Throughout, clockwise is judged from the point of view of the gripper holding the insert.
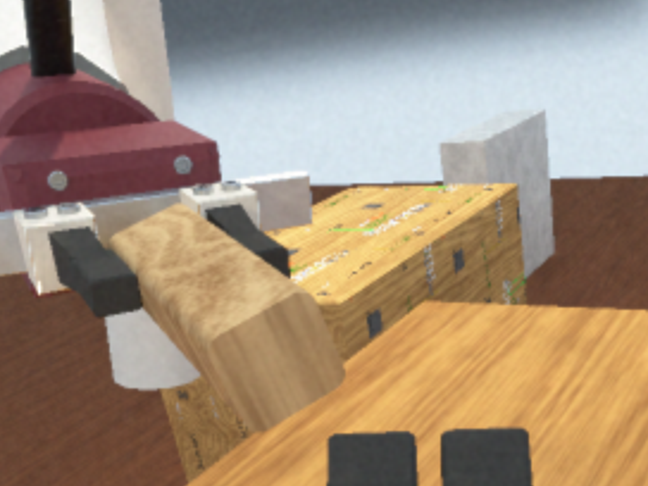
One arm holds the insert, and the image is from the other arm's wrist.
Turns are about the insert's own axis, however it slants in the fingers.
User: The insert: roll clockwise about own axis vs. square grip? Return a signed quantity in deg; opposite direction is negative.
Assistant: 18
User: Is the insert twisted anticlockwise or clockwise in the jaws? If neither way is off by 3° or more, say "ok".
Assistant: clockwise
